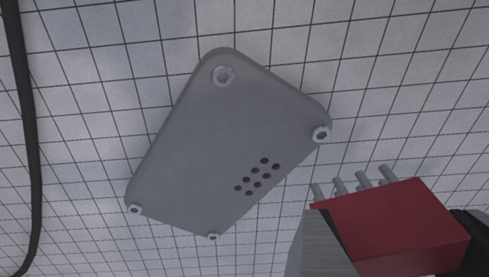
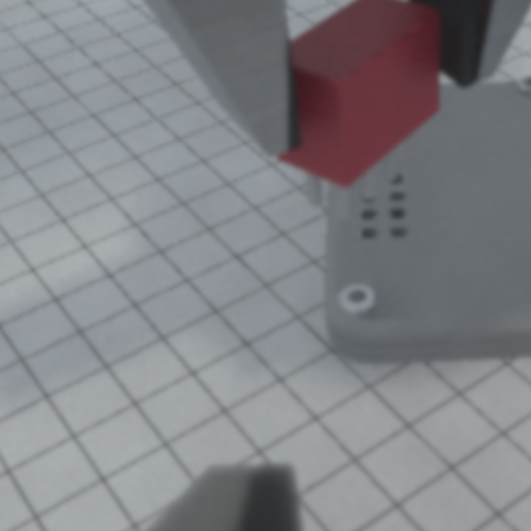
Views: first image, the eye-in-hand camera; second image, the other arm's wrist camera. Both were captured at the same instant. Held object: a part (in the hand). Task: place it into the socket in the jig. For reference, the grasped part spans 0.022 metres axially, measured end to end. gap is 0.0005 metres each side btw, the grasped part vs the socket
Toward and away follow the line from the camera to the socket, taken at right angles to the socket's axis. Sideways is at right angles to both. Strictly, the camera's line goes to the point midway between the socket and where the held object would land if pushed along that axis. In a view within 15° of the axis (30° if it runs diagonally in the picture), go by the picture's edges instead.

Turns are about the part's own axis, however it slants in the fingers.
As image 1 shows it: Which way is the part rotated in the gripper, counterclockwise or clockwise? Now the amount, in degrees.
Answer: counterclockwise, 23 deg

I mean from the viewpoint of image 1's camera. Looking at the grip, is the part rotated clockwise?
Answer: no
